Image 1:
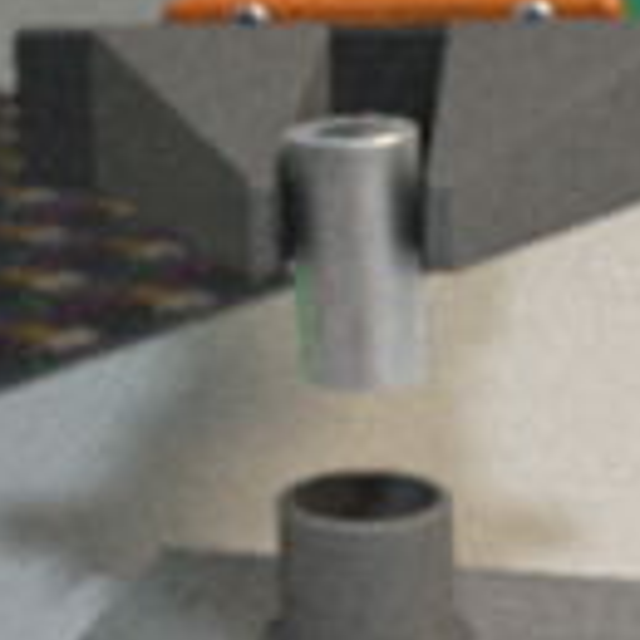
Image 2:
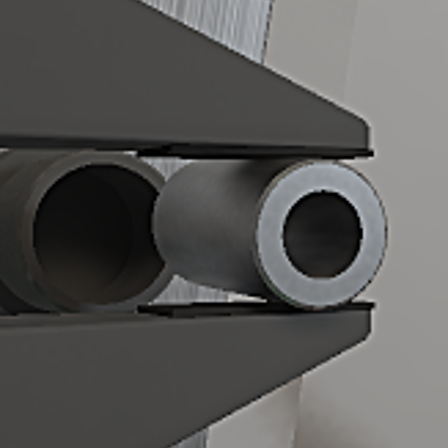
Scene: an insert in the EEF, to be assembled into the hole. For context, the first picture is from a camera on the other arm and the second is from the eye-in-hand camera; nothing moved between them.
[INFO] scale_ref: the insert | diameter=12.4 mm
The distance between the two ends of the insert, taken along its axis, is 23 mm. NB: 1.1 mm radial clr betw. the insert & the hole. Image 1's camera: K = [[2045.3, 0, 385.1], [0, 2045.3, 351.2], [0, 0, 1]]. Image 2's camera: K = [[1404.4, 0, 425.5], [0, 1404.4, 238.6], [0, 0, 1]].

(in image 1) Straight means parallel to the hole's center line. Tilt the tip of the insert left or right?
Left
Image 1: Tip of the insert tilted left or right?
Right
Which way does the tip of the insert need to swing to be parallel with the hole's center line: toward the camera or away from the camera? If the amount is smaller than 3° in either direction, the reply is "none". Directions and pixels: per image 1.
none
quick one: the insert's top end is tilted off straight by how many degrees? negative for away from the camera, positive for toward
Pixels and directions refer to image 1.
+2°
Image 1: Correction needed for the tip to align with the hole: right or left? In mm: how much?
Left, 0.6 mm
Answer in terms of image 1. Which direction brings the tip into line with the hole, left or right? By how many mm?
Left, 0.6 mm
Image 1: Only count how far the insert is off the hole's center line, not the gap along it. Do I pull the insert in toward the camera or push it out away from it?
Push it out away from the camera, 6.6 mm.
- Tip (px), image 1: (368, 370)
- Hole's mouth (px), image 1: (364, 496)
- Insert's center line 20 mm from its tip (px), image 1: (351, 163)
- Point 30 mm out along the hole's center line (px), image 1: (358, 199)
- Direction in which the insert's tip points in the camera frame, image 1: [0.07, 0.95, 0.30]
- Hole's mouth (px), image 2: (104, 234)
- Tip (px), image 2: (214, 222)
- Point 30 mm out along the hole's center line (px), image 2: (203, 233)
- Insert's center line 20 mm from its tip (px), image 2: (306, 232)
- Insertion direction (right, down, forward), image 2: [-0.48, 0.00, 0.88]
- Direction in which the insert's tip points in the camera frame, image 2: [-0.51, -0.05, 0.86]
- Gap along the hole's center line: 14.8 mm
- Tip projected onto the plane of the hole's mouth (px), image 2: (165, 223)
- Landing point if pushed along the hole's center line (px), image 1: (371, 519)
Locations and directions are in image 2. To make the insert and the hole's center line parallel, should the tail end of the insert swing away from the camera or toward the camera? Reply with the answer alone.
Toward
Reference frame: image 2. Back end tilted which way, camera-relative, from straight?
Away from the camera.
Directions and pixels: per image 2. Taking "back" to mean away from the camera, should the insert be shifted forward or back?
forward
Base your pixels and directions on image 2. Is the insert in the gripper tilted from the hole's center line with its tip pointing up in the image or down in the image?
Up
